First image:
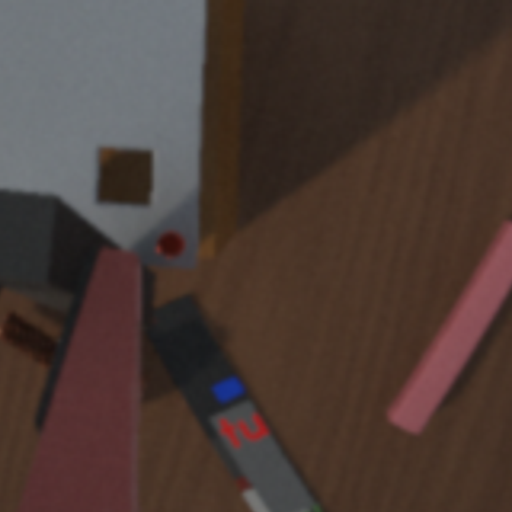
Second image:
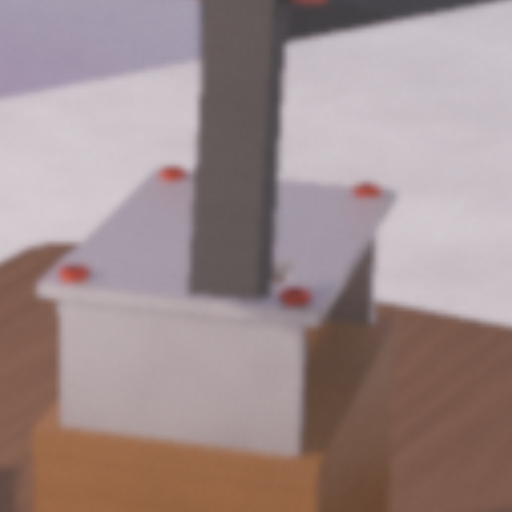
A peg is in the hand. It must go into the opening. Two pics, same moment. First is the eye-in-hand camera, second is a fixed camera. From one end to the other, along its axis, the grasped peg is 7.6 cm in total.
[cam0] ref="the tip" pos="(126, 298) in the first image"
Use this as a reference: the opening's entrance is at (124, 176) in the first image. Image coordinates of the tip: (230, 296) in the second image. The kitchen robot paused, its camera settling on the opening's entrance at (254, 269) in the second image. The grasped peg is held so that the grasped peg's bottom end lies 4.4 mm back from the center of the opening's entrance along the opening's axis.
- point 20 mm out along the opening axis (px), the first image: (104, 179)
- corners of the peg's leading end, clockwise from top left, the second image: (187, 295), (204, 291), (272, 296), (256, 300)
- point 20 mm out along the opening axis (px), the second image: (256, 171)
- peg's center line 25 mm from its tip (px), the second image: (237, 159)
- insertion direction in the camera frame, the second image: [0.02, 0.95, 0.31]
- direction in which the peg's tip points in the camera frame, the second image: [-0.05, 1.00, 0.04]
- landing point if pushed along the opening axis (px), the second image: (229, 318)
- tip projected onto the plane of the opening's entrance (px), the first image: (129, 295)
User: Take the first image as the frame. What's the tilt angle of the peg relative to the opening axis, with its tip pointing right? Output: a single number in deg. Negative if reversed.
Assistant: 1
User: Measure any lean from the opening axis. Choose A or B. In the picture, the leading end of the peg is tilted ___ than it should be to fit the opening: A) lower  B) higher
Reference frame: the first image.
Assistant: A
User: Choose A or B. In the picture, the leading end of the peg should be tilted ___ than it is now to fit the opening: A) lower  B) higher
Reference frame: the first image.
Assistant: B
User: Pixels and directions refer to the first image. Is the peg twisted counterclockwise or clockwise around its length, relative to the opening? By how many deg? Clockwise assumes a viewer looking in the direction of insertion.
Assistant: 0°
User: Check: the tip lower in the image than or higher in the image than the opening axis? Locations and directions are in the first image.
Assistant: lower
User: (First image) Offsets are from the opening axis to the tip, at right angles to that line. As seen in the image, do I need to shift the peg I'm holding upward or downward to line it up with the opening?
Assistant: upward
